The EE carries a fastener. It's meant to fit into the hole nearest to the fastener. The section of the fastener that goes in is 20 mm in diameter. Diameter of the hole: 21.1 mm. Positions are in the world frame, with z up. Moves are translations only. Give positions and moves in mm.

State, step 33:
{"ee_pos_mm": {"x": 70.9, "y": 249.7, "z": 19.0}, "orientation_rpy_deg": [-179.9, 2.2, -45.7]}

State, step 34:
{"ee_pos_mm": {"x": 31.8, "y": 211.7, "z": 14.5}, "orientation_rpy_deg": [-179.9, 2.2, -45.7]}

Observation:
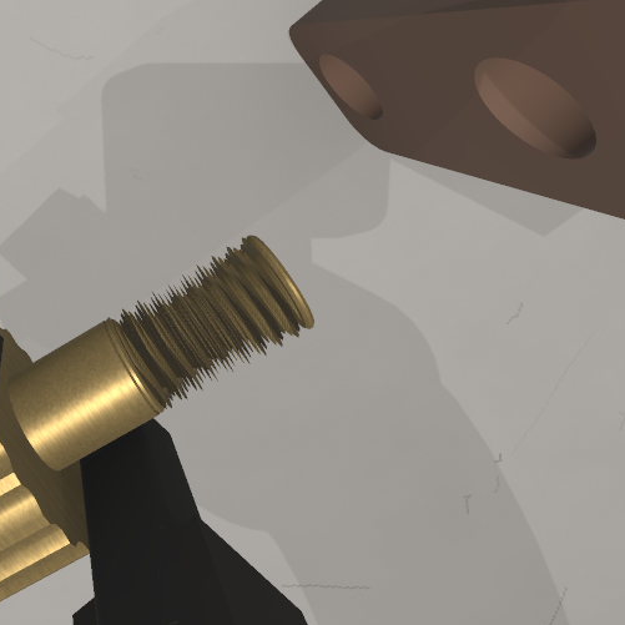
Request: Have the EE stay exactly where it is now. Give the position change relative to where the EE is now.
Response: {"x": 0.0, "y": 0.0, "z": 0.0}

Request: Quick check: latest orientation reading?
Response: [-179.9, 2.2, -45.7]
